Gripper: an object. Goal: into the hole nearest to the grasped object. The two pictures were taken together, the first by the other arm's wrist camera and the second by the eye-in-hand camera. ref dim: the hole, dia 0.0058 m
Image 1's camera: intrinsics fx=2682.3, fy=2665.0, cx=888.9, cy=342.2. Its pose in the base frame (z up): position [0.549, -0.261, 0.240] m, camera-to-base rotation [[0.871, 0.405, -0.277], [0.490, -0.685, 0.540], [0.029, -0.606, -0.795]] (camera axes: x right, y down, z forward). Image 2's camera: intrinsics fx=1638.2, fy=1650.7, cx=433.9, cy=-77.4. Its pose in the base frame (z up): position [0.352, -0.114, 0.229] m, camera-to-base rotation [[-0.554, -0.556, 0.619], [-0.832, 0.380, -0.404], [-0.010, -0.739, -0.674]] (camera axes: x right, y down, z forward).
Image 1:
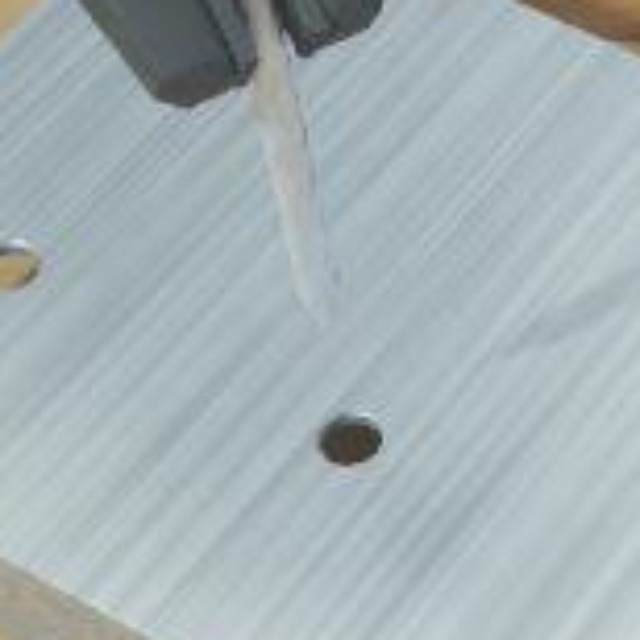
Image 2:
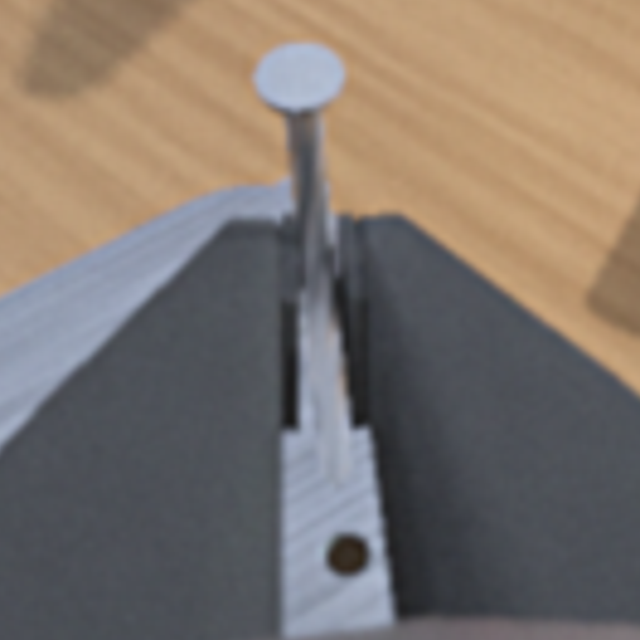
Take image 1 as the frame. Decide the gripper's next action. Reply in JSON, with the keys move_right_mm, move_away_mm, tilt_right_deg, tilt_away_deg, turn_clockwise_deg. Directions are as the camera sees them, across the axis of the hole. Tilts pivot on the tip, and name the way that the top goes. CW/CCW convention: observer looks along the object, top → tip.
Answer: {"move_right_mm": -0.3, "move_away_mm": -0.3, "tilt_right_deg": 0, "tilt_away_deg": 0, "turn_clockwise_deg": 0}
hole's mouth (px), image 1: (350, 438)
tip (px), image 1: (329, 330)
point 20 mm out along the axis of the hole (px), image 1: (320, 305)
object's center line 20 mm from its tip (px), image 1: (295, 183)
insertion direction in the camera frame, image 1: [-0.03, 0.61, 0.79]
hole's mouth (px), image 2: (347, 553)
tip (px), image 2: (337, 489)
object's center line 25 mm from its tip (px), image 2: (326, 368)
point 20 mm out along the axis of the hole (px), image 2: (339, 469)
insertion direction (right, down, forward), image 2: [0.01, 0.74, 0.67]
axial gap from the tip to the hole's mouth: 15.9 mm
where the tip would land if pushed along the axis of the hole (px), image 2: (344, 555)
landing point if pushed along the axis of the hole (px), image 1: (353, 435)
